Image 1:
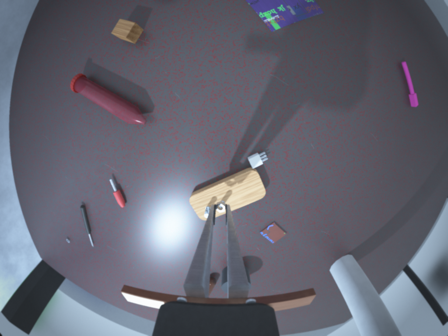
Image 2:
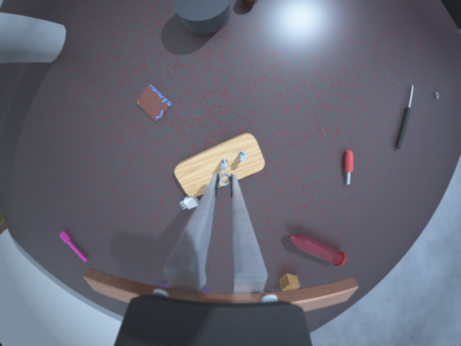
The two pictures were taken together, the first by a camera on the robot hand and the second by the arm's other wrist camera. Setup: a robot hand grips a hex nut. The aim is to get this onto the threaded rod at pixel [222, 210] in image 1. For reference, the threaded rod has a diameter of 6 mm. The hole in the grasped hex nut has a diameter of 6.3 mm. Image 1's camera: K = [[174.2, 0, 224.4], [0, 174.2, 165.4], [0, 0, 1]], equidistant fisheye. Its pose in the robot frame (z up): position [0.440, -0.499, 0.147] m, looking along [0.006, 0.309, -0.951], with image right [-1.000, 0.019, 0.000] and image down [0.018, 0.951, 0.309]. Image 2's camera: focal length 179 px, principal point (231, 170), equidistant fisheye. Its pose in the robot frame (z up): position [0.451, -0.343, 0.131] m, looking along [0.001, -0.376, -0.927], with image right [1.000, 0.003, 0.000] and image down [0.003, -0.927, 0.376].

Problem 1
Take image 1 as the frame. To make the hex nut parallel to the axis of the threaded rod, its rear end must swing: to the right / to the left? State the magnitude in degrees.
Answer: Can't tell exactly from this view: probably between 2° right and 42° right. A closer look or another angle would help.

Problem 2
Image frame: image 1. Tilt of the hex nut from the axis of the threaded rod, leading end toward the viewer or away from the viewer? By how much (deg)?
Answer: Can't tell exactly from this view: somewhere between 27° toward and 15° away. A closer look or another angle would help.

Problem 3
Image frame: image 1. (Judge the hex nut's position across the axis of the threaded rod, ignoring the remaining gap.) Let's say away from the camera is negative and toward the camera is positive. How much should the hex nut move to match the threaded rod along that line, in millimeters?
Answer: -8.1 mm

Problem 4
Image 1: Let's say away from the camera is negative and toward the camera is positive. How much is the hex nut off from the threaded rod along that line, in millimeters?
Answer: +8.1 mm

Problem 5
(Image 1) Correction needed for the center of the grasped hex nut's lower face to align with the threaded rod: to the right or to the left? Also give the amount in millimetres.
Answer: 0.7 mm right
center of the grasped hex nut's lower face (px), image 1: (221, 205)
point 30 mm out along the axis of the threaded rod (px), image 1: (221, 227)
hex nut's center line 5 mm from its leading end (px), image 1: (220, 207)
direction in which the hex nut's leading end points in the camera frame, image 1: [0.26, -0.34, 0.90]
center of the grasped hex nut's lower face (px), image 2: (223, 177)
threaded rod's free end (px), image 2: (223, 167)
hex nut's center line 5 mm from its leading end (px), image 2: (225, 179)
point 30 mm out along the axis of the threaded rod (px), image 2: (221, 182)
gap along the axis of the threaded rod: 3.7 mm
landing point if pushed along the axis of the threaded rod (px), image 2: (224, 176)
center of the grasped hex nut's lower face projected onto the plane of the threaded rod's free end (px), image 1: (221, 203)

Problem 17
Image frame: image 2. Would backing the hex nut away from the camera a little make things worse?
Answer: Yes

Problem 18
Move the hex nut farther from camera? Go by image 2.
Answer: No
